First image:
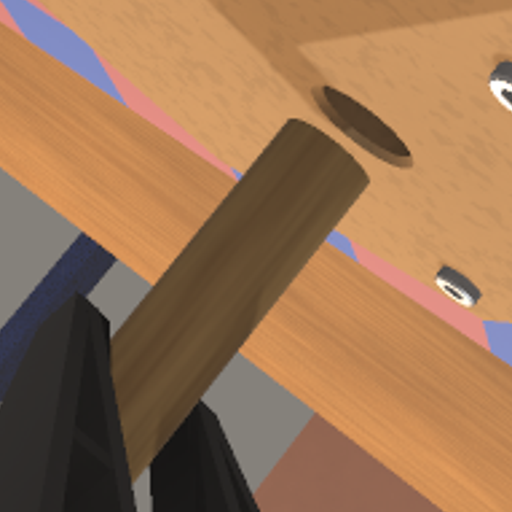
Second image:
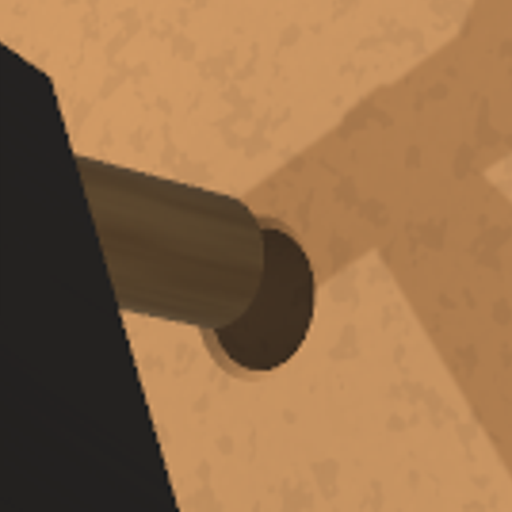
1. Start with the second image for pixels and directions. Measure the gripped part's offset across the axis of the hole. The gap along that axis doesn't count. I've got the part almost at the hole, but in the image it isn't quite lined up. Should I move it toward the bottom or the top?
bottom
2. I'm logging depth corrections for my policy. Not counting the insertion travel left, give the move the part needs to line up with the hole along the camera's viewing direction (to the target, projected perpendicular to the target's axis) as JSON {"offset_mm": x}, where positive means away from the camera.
{"offset_mm": -2}
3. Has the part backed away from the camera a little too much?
Yes
